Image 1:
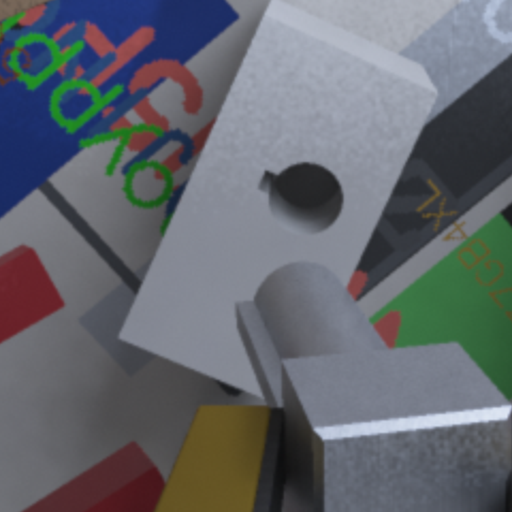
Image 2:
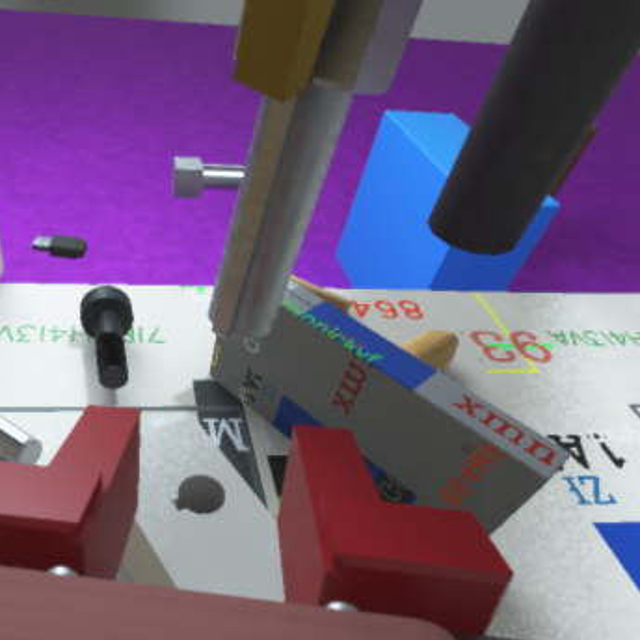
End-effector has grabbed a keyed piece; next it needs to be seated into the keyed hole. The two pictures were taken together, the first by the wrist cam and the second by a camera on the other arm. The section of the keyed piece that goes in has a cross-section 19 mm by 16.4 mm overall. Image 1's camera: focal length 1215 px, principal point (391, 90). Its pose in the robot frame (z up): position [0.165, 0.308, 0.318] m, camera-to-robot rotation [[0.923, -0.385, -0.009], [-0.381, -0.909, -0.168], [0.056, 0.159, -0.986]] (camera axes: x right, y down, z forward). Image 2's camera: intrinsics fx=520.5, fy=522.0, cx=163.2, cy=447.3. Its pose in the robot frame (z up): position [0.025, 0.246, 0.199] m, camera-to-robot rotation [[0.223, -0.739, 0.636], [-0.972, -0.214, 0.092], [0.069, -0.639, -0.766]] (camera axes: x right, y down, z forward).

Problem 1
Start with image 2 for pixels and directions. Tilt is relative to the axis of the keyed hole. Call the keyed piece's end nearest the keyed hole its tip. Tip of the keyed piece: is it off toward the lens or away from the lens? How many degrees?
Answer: Toward the lens, 10.6°
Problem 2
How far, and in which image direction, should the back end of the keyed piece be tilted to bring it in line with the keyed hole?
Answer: 4.2° to the left
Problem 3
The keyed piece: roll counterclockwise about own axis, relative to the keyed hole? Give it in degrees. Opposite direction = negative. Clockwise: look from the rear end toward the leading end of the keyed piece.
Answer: 25.2
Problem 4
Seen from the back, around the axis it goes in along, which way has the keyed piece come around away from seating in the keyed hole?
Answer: Counterclockwise
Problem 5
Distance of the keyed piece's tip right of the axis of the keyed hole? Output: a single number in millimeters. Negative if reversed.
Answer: 0.0
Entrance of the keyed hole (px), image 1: (306, 198)
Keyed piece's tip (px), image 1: (299, 307)
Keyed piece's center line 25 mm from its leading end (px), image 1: (329, 361)
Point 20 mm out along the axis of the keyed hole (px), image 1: (304, 222)
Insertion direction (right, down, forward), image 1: [-0.06, -0.16, 0.99]
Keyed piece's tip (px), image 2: (238, 323)
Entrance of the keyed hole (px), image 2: (201, 493)
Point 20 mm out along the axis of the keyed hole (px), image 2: (209, 458)
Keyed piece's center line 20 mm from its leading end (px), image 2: (263, 242)
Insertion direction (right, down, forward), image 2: [-0.07, 0.64, 0.77]
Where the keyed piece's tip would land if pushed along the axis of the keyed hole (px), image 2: (201, 494)
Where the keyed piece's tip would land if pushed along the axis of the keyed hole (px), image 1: (305, 198)
